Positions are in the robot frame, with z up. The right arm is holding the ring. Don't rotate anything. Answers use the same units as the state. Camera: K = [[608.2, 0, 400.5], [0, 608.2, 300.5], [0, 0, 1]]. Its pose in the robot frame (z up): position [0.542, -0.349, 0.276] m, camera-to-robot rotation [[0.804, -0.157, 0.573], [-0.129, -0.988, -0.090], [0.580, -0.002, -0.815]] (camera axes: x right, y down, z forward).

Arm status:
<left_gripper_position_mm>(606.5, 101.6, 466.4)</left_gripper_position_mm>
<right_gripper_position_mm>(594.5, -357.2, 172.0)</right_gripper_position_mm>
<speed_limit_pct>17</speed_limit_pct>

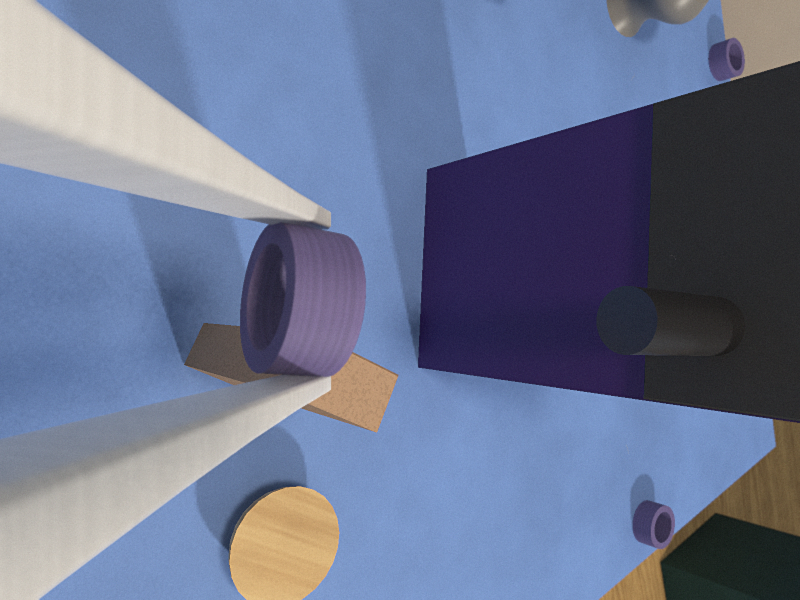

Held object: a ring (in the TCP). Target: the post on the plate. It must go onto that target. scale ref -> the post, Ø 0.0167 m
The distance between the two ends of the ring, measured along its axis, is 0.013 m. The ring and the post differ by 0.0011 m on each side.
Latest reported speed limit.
17%
